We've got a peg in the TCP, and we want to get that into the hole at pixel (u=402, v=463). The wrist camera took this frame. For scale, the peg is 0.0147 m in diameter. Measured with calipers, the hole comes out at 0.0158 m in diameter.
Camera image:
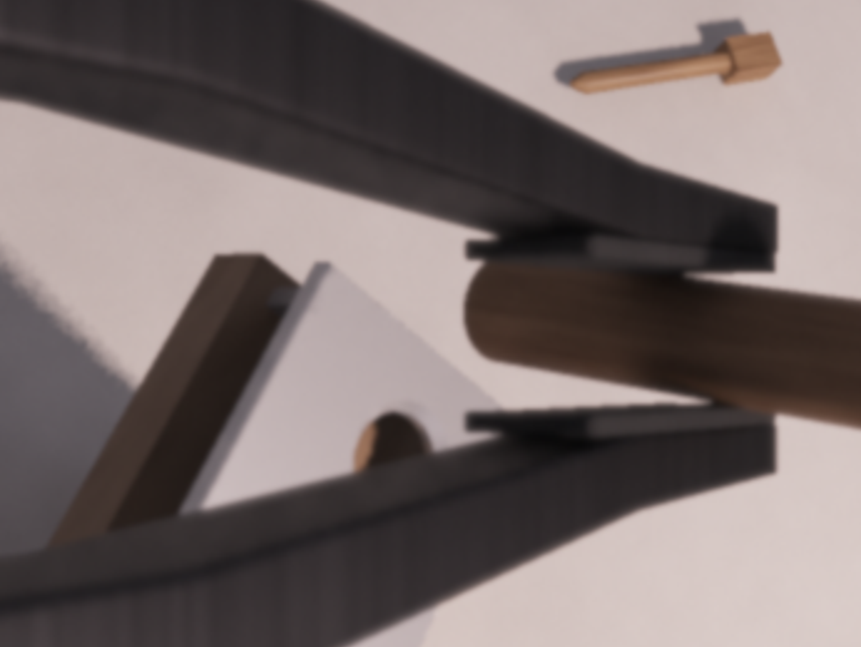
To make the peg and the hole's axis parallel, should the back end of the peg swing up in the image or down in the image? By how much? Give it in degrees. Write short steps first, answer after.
Tip at (506, 308)
50 mm back along its center line: (814, 357)
If it were straight, that would be at (830, 304)
The difference has a component of 53.6 px down in the image
At about 8.63 px/mm, that's 53.6 / 8.63 = 6.2 mm
Its back end leans asin(6.2 / 50) = 7° that way, so its tip points up in the image
Answer: Up, 7°
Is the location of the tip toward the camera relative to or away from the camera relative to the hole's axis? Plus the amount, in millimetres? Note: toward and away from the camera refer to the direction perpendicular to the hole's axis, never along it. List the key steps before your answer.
Tip at (506, 308), hole at (402, 463)
Gap along the axis ≈ 33.9 mm
Pushed straight in, it lands at (326, 309)
Its miss has a component of 80.8 px toward the camera
Scale that way ≈ 5.45 px/mm
Offset = 80.8 / 5.45 = 14.8 mm
Answer: Toward, 14.8 mm
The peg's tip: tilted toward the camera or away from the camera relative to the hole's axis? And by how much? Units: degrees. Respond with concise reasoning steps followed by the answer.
If it were straight, the peg would be seen about 47° from end-on
It's seen about 44° from end-on
Its back end leans 47 - 44 = 3° toward the camera, so its tip points away from the camera
Answer: Away, 3°
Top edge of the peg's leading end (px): (512, 252)
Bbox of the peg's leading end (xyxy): [462, 252, 547, 362]
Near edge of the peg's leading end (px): (463, 303)
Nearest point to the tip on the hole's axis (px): (577, 472)
